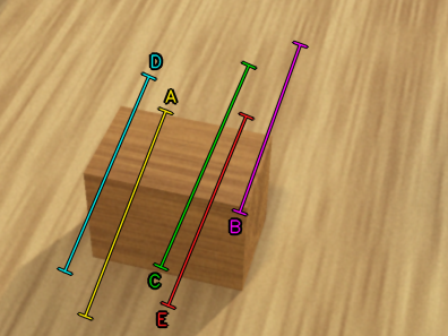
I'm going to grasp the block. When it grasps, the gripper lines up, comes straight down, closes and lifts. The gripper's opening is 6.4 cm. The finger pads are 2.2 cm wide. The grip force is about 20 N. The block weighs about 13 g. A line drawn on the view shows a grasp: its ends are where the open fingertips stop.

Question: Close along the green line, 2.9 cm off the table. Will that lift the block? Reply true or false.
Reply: false
